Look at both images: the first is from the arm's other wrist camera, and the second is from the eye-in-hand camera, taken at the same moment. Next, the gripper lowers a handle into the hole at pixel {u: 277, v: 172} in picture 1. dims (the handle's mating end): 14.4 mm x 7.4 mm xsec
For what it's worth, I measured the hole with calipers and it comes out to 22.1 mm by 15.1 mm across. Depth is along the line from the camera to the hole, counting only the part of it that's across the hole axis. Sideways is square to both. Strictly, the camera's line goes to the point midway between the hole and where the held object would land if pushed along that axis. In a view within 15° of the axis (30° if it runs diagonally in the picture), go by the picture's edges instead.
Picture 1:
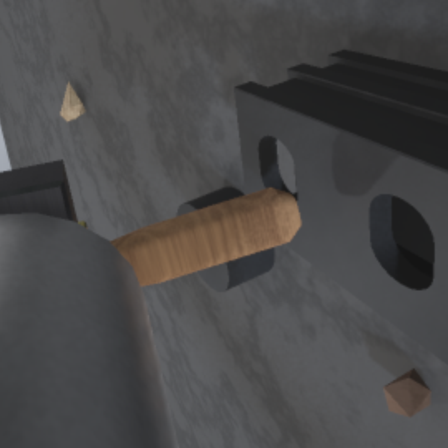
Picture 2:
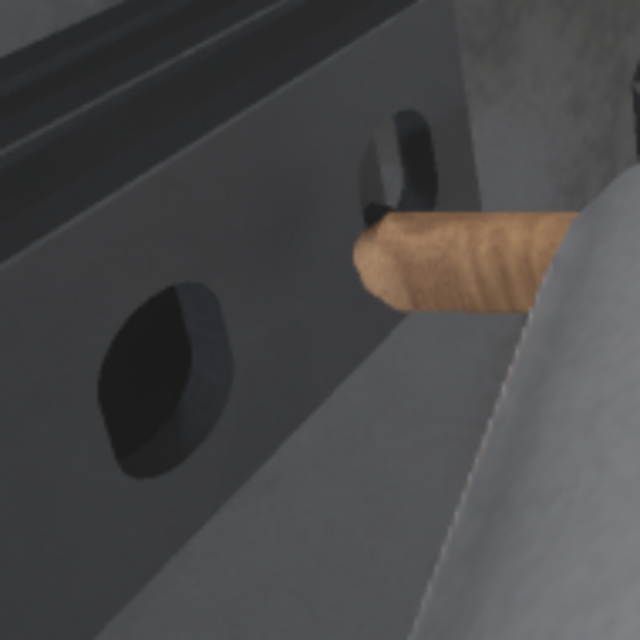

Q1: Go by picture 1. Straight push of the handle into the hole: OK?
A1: Not yet. Swing the handle's rear end 4.6° down in the image and 11.6° closer to the camera, pivoting on its leading end. Twist it 11.1° clockwise, as seen from its rear end. Move the handle 10.3 mm up in the image and 11.9 mm farther from the camera. Then slide it straight in.
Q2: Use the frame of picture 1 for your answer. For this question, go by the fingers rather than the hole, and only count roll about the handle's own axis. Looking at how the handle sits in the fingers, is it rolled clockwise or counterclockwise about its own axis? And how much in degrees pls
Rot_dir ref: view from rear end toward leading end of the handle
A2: counterclockwise, 10.8°
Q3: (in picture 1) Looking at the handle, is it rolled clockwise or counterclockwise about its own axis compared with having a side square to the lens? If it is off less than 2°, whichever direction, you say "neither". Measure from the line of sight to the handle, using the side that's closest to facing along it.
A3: clockwise
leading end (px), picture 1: (294, 209)
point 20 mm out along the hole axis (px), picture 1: (216, 196)
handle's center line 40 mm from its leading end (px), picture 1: (141, 257)
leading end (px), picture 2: (368, 261)
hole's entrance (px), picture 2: (400, 183)
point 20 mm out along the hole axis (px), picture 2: (521, 209)
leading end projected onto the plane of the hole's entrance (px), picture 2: (317, 249)
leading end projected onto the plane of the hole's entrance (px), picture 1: (320, 198)
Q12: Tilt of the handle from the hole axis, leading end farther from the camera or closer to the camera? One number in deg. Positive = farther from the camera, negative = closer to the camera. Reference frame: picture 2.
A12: -6.2
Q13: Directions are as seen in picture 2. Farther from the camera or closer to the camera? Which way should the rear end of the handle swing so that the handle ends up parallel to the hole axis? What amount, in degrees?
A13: closer, 6.2°
